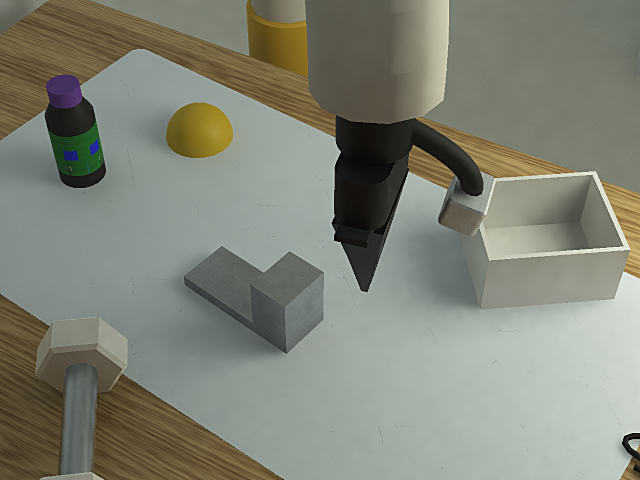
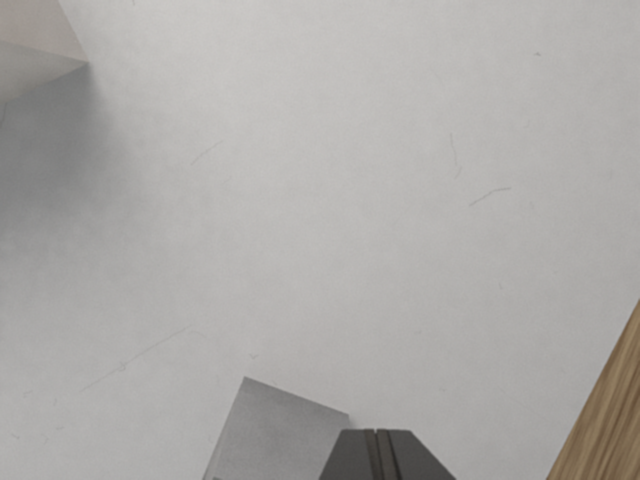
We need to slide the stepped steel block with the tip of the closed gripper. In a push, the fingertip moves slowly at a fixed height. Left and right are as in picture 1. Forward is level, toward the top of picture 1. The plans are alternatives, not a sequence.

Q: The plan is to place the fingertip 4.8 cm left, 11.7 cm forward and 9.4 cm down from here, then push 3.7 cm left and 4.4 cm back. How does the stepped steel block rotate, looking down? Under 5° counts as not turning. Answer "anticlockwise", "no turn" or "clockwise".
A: anticlockwise

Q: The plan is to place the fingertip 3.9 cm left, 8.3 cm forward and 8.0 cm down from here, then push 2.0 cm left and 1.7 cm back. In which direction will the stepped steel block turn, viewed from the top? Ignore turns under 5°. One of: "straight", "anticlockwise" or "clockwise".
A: straight

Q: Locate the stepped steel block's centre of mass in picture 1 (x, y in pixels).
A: [272, 297]

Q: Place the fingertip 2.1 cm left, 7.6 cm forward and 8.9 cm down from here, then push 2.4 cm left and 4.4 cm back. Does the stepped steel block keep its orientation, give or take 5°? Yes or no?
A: No

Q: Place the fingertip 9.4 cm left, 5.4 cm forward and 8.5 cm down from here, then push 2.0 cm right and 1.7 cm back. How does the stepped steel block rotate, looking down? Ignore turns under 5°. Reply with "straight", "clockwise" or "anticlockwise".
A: anticlockwise

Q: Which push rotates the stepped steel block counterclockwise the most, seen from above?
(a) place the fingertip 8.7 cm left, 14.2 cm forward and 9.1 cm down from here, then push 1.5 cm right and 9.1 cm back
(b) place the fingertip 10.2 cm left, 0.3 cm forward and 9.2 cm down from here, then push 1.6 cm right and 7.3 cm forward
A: (a)

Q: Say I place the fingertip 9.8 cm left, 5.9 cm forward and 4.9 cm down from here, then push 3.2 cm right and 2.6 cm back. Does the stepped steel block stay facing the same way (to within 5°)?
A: No.

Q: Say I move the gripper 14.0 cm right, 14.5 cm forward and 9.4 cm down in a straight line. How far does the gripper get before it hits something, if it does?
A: About 13.7 cm

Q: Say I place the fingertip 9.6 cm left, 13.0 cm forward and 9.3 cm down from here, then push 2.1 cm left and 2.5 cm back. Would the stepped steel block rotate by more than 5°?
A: Yes.

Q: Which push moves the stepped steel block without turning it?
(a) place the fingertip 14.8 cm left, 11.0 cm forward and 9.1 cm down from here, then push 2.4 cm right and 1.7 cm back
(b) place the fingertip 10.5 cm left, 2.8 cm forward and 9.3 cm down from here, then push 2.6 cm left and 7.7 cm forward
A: (a)
